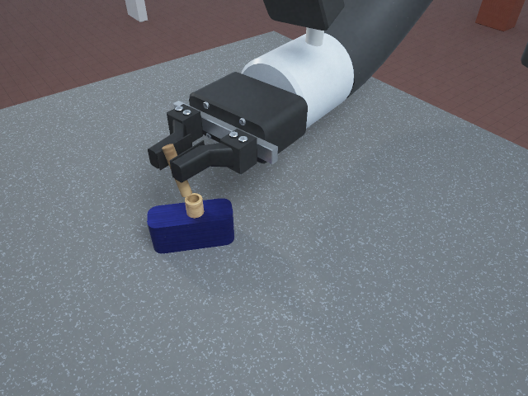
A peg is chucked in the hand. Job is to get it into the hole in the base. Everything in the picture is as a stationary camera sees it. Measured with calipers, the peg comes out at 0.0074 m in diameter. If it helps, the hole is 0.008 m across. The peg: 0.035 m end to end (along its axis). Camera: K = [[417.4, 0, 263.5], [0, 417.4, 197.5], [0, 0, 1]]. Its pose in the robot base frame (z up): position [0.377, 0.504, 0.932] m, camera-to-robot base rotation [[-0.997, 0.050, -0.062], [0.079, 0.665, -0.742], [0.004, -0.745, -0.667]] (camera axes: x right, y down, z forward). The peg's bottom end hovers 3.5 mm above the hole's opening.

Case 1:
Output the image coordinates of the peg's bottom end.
(187, 194)

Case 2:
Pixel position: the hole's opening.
(193, 198)

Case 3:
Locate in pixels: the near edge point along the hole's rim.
(194, 202)

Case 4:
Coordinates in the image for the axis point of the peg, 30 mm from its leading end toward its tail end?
(170, 153)

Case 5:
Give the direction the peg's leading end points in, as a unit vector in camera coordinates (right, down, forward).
[0.27, 0.86, 0.44]

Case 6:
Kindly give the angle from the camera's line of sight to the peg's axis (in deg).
68°

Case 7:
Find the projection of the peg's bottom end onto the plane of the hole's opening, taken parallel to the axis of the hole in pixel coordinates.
(187, 198)

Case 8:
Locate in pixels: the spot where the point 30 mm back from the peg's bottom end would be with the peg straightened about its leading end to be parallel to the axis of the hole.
(181, 157)

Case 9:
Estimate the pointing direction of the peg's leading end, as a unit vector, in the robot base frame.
[-0.25, 0.26, -0.93]

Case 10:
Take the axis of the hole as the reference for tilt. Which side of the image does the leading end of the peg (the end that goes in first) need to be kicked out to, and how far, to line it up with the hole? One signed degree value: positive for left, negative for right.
12°

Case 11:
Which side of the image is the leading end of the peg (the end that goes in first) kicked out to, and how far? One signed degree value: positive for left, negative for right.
-12°

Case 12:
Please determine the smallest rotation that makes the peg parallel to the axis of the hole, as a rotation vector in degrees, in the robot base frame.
[-15, -15, 0]

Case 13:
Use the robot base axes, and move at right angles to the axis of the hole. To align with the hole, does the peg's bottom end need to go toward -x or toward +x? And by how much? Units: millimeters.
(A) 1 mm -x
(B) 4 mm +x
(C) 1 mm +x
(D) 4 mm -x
D

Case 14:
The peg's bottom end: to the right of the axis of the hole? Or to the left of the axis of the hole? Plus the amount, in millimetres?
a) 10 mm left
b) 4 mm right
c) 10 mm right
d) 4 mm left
d

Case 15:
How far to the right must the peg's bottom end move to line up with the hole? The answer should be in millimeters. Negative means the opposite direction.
4

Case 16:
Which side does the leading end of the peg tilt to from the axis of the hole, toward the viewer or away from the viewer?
toward

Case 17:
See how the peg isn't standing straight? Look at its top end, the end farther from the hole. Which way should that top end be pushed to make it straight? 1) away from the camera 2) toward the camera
2
